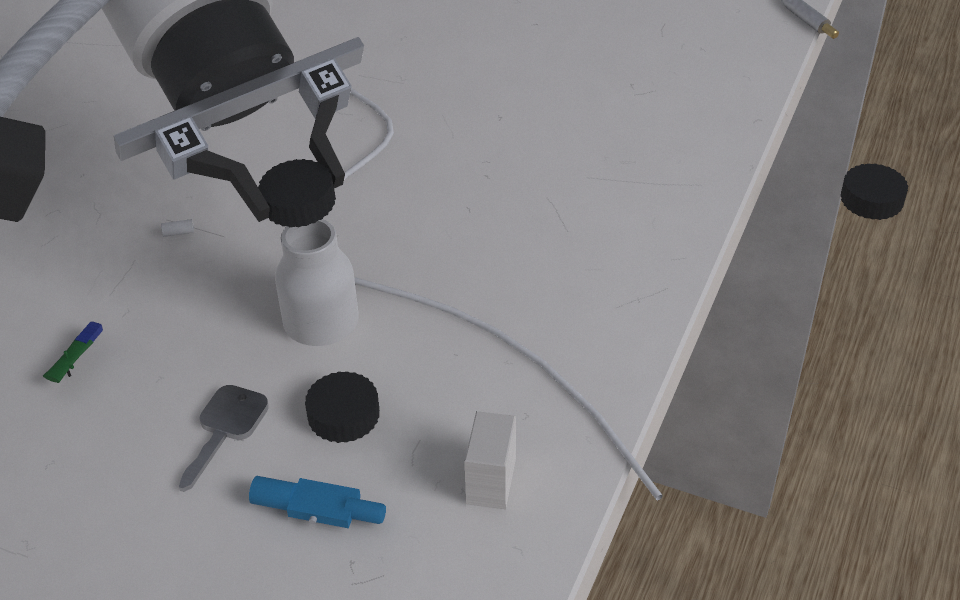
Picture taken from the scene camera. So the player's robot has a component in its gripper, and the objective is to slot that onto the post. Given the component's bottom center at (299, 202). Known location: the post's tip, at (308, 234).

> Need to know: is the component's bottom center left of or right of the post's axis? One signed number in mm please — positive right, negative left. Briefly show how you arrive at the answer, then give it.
Bottom at (299, 202), post at (308, 234)
Gap along the axis ≈ 20.6 mm
Pushed straight on, it lands at (304, 236)
Its miss has a component of 3.9 px left
Scale that way ≈ 2.21 px/mm
Offset = 3.9 / 2.21 = 1.8 mm
Final answer: -1.8
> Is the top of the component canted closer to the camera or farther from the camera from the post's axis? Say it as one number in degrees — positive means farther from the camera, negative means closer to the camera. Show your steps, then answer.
If it were straight, the component would be seen about 50° from end-on
It's seen about 49° from end-on
Its top leans 50 - 49 = 1° closer to the camera, so its bottom points farther from the camera
Final answer: -1
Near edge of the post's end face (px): (310, 252)
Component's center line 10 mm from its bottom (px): (295, 185)
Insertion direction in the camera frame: [0.02, 0.71, 0.70]
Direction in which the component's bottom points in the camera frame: [0.07, 0.69, 0.73]
